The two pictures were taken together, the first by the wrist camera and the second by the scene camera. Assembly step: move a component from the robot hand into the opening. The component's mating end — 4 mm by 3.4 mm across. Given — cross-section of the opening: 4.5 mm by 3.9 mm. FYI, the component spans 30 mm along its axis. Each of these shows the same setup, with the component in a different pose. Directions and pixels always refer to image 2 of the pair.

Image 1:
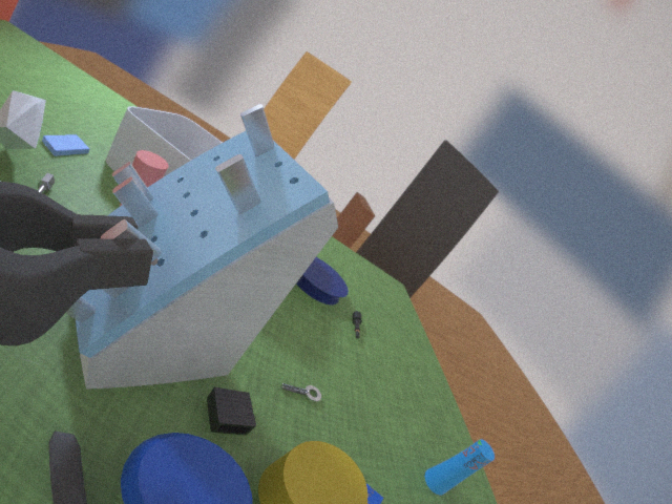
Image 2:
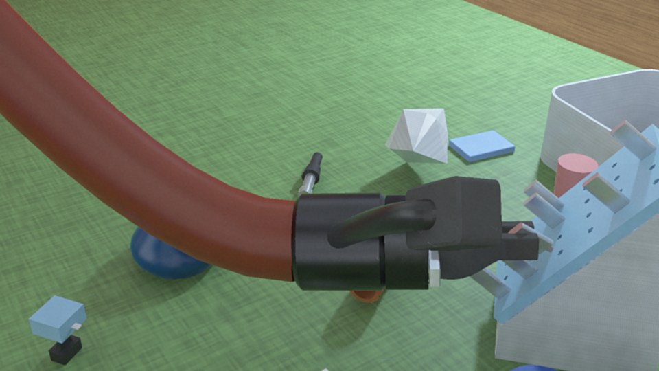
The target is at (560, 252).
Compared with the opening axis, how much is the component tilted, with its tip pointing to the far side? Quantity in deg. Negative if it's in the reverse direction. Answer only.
15
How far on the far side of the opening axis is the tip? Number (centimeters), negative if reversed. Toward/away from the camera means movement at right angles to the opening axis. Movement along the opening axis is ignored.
-0.68
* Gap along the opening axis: 0.88 cm

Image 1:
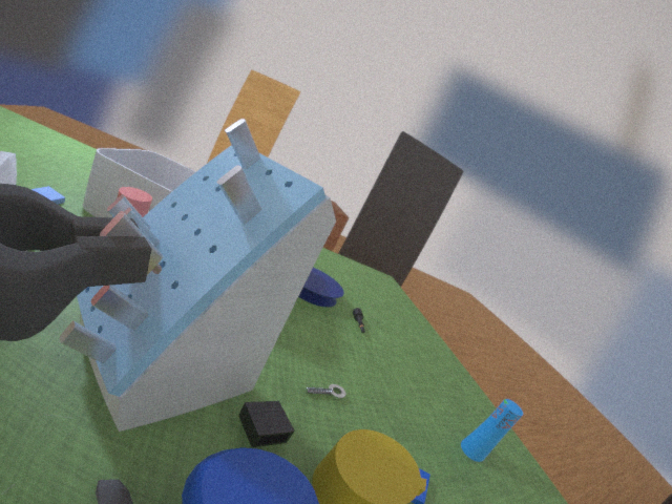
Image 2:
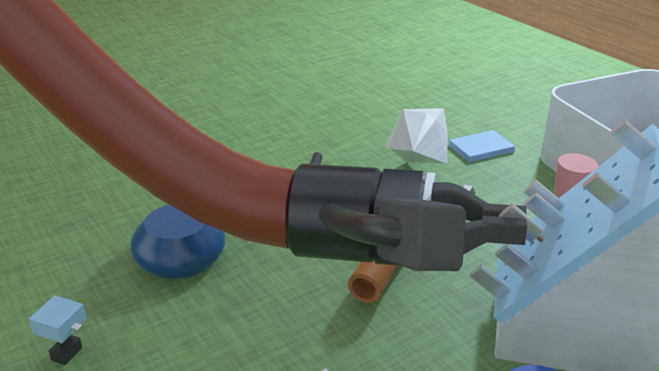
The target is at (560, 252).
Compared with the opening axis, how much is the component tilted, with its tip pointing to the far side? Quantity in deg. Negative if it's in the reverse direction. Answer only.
2
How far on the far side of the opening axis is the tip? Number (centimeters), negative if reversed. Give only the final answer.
-0.40
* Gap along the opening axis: 1.61 cm

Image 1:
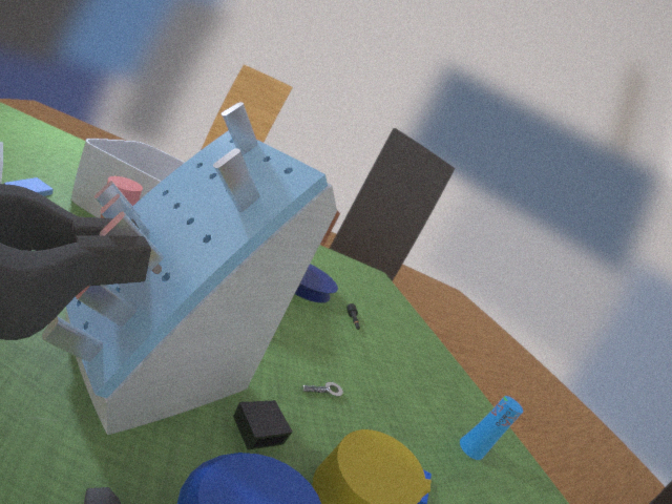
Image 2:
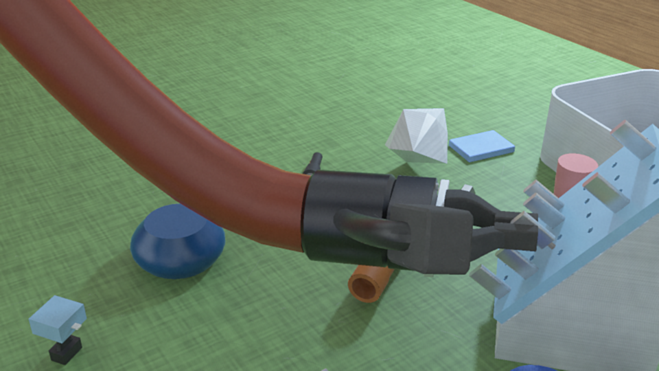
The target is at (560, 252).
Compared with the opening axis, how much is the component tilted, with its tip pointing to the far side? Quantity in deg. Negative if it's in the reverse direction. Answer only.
0
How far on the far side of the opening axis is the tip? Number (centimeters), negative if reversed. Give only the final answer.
0.00
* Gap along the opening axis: 0.55 cm

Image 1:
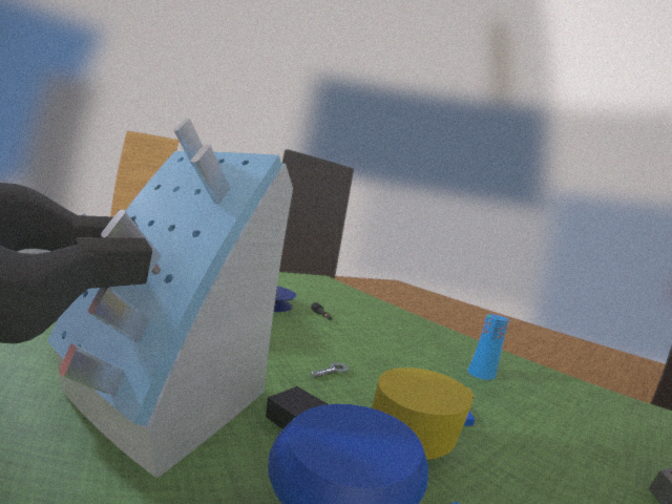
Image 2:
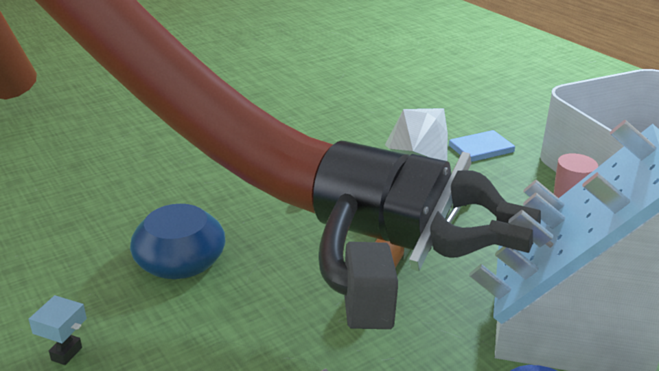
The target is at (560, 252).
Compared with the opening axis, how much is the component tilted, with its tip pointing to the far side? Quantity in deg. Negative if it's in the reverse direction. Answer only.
1
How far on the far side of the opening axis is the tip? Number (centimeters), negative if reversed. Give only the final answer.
0.14
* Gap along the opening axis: 0.66 cm

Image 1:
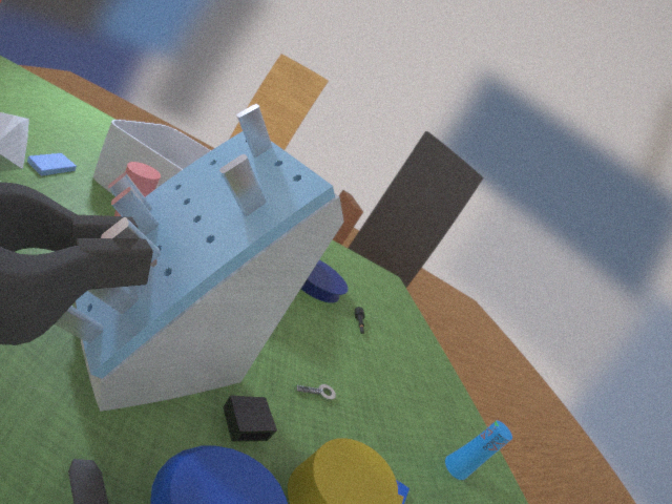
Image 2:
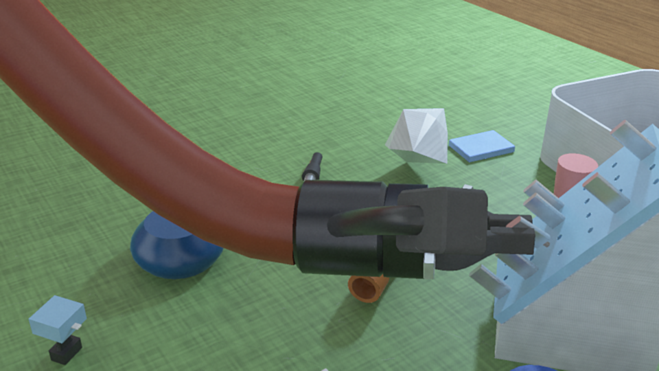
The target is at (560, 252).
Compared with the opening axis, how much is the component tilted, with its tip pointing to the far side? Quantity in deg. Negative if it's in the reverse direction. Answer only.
15
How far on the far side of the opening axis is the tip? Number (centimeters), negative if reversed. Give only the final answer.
0.05
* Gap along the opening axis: 0.92 cm
